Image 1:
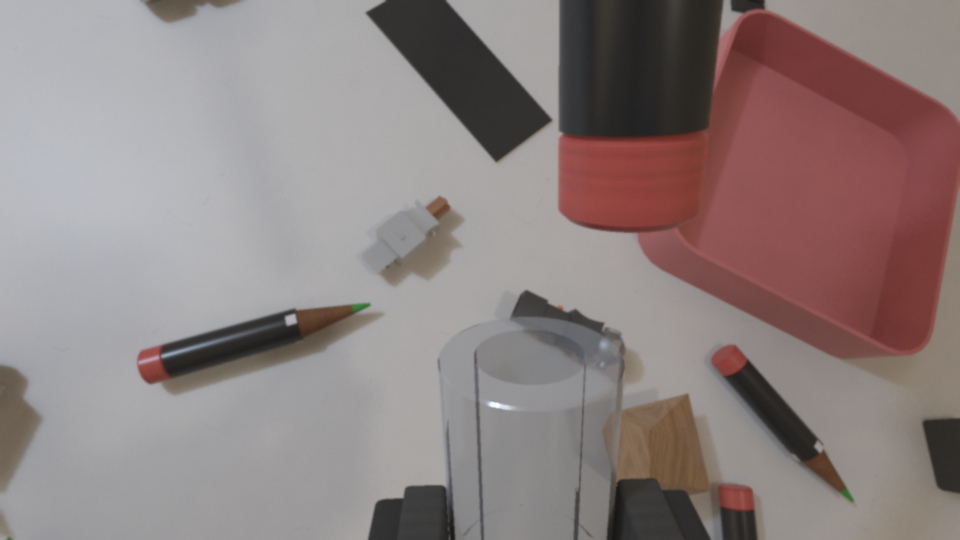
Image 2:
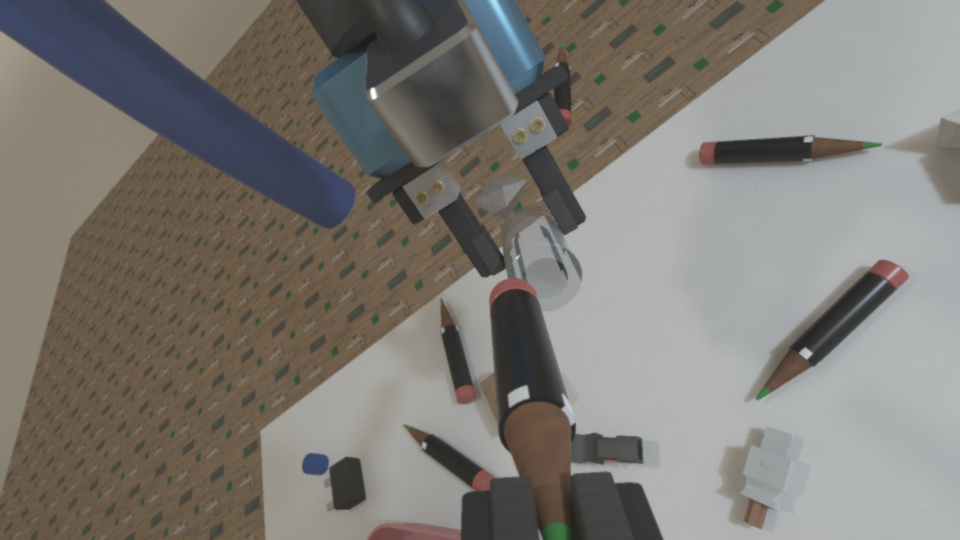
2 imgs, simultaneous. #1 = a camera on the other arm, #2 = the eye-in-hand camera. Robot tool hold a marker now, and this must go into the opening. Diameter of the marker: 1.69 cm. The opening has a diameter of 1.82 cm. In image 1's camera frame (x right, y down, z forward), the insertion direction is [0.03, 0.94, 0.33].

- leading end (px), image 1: (625, 214)
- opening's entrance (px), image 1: (529, 354)
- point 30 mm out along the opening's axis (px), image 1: (529, 169)
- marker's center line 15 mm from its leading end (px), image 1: (633, 88)
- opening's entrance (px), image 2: (545, 278)
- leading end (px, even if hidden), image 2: (513, 299)
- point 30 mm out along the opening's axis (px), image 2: (557, 314)
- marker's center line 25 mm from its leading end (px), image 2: (519, 332)
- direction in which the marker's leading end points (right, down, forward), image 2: [-0.01, -0.35, 0.94]
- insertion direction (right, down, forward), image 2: [-0.01, -0.39, 0.92]
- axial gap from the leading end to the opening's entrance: 25 mm
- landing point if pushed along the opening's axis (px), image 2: (508, 271)
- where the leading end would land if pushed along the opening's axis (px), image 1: (613, 389)
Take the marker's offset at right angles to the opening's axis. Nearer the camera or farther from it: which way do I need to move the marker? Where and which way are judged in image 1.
Farther from it.
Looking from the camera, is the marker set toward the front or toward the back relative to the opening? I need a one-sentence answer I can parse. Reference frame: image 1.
It is set toward the front.
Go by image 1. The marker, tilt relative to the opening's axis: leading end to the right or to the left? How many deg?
right, 1°
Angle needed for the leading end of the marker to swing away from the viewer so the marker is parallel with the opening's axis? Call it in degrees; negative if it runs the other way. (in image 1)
-3
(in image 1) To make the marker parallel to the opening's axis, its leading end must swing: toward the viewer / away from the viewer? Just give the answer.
toward
